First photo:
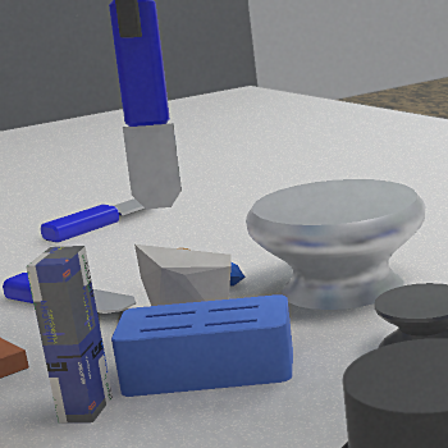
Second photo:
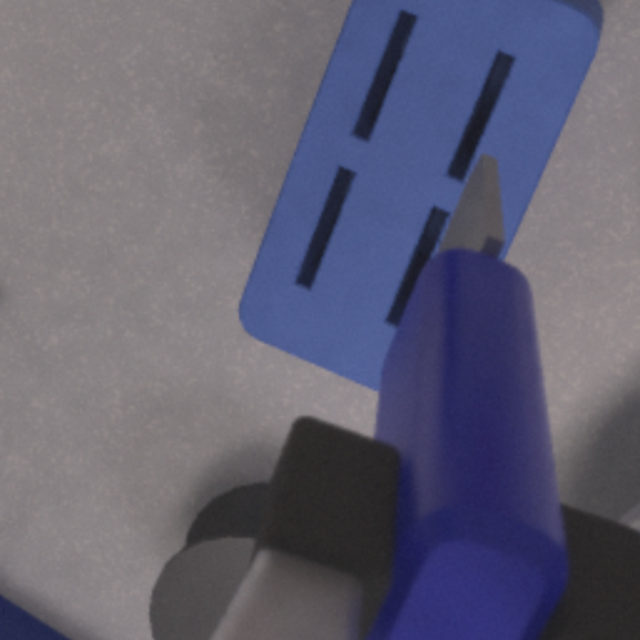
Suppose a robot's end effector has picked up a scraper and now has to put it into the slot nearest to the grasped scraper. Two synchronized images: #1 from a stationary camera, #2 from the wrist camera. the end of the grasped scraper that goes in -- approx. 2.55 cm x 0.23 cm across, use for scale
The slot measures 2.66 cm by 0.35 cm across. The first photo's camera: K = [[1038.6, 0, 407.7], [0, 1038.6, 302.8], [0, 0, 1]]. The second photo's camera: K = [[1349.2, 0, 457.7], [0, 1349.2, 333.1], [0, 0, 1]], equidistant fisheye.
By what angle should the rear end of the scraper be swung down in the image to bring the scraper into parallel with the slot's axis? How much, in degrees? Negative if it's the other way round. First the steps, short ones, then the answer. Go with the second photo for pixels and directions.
Tip at (456, 215)
50 mm back along its center line: (456, 354)
If it were straight, that would be at (399, 331)
The difference has a component of 21.9 px down in the image
At about 7.96 px/mm, that's 21.9 / 7.96 = 2.8 mm
Its rear end leans asin(2.8 / 50) = 3° that way, so its tip points up in the image
Answer: -3

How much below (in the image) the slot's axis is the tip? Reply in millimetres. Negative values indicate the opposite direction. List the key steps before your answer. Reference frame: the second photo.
Tip at (456, 215), slot at (479, 116)
Gap along the axis ≈ 57.6 mm
Pushed straight in, it lands at (496, 134)
Its miss has a component of 17.1 px down in the image
Scale that way ≈ 5.08 px/mm
Offset = 17.1 / 5.08 = 3.4 mm
Answer: 3.4

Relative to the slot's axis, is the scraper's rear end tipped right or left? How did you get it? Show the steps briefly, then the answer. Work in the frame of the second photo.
Tip at (456, 215)
50 mm back along its center line: (456, 354)
If it were straight, that would be at (399, 331)
The difference has a component of 56.2 px right
At about 8.45 px/mm, that's 56.2 / 8.45 = 6.7 mm
Its rear end leans asin(6.7 / 50) = 8° that way, so its tip points left
Answer: right

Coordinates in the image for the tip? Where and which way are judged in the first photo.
(158, 208)

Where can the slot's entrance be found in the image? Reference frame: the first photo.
(170, 314)

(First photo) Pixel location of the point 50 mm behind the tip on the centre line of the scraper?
(146, 110)

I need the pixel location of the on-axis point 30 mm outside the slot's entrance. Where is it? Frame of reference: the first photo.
(161, 261)

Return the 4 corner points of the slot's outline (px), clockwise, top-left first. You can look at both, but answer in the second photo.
(498, 50), (514, 57), (462, 181), (446, 174)

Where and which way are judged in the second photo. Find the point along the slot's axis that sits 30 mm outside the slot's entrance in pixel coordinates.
(459, 152)

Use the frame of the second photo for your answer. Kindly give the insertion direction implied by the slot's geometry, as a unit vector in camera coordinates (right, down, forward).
[0.13, -0.35, 0.93]

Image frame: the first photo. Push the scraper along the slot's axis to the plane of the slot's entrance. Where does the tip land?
(174, 310)

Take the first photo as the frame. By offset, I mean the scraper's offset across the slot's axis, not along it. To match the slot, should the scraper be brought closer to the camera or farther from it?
Closer

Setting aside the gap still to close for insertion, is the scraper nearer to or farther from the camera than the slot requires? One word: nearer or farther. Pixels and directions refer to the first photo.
farther

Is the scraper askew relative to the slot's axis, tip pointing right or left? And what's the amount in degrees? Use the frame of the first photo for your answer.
left, 1°
